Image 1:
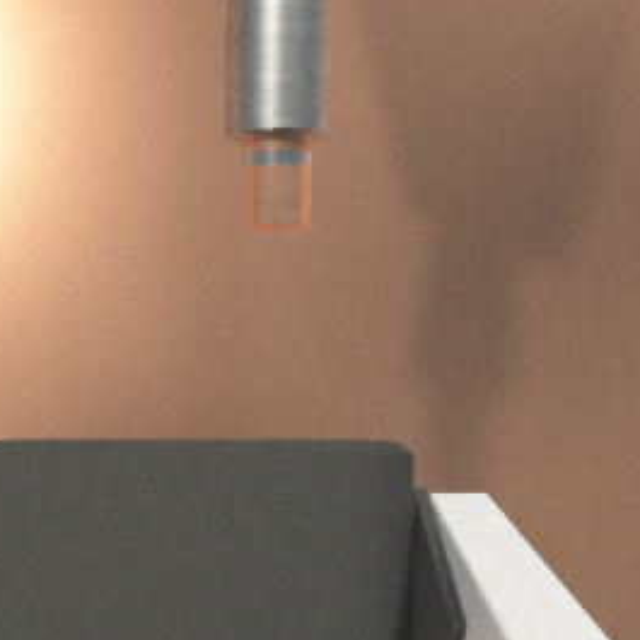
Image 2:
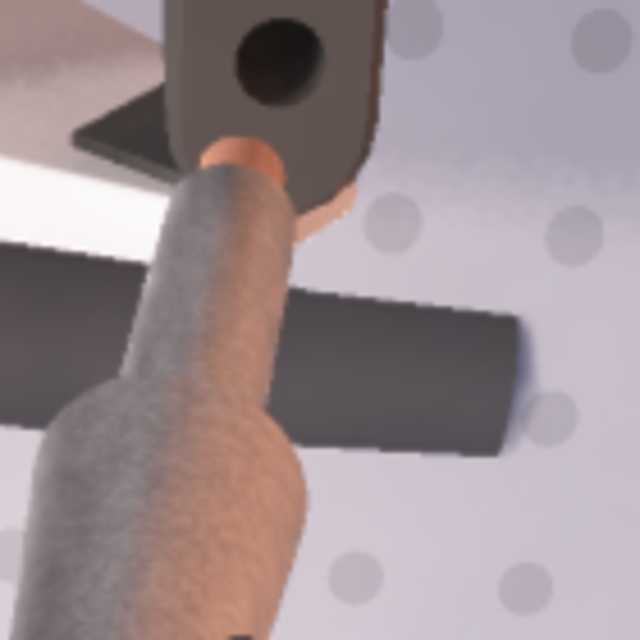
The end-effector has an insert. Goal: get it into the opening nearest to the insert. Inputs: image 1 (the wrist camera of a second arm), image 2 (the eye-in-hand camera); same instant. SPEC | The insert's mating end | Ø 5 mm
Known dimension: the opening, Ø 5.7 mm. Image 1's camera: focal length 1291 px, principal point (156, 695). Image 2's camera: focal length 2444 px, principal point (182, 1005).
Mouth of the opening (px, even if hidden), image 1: (273, 446)
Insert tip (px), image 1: (275, 227)
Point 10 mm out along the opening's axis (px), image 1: (273, 315)
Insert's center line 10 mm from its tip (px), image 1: (277, 81)
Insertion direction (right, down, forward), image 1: [0.00, 0.99, 0.10]
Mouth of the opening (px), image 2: (280, 63)
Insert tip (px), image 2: (241, 176)
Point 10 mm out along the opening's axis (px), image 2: (290, 136)
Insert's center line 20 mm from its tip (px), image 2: (202, 352)
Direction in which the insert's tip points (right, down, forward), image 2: [0.12, -0.69, 0.71]
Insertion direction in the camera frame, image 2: [-0.03, -0.70, 0.71]
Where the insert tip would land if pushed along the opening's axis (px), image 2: (230, 57)
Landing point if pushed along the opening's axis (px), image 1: (274, 443)
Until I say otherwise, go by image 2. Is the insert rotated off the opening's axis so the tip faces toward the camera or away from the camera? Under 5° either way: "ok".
ok
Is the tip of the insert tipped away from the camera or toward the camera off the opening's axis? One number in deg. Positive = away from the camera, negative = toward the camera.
2
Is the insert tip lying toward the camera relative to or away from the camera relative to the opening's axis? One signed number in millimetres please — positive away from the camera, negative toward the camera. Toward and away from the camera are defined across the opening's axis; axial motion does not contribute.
-0.8
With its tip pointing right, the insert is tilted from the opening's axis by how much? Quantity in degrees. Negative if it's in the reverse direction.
8
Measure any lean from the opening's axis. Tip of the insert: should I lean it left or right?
Left.
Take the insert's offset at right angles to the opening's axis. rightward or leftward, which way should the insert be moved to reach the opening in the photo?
rightward
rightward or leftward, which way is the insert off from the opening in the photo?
leftward
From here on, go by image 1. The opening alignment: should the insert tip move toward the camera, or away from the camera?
Away
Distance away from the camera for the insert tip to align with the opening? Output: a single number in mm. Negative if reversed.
3.1
